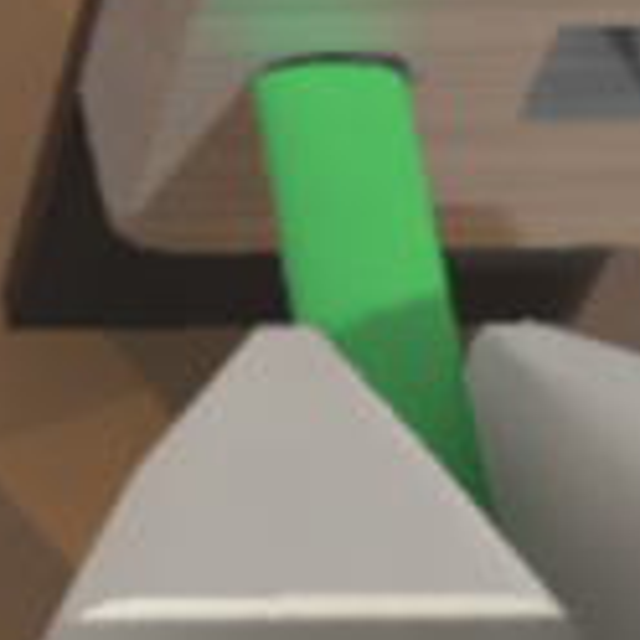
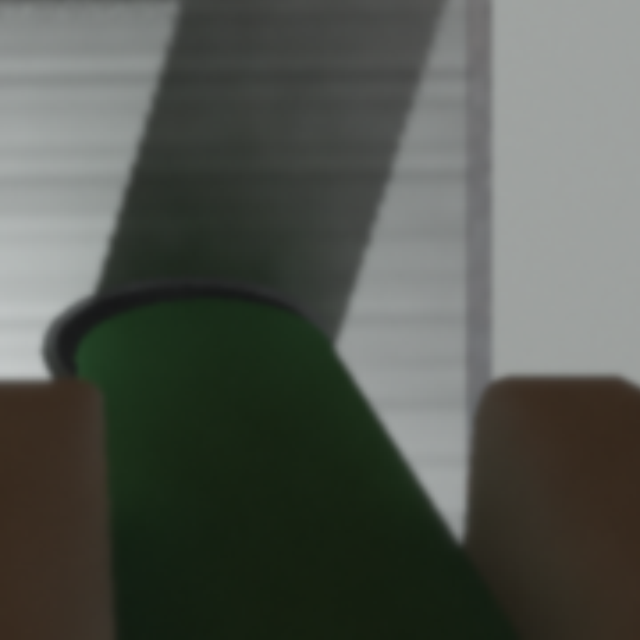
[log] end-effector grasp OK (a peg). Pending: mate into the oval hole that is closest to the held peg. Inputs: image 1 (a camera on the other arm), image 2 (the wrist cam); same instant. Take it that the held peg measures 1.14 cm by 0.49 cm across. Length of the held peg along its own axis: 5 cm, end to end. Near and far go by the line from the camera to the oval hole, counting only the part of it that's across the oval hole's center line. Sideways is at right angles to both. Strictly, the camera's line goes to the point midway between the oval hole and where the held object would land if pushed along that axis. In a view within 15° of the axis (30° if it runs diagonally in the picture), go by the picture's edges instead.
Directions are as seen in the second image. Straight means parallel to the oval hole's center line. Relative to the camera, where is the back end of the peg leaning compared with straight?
Toward the camera
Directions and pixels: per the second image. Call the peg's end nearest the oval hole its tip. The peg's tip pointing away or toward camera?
away
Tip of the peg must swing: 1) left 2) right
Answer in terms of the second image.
2
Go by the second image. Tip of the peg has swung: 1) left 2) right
1
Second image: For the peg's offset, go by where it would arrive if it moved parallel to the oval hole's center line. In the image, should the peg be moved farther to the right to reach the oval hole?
No
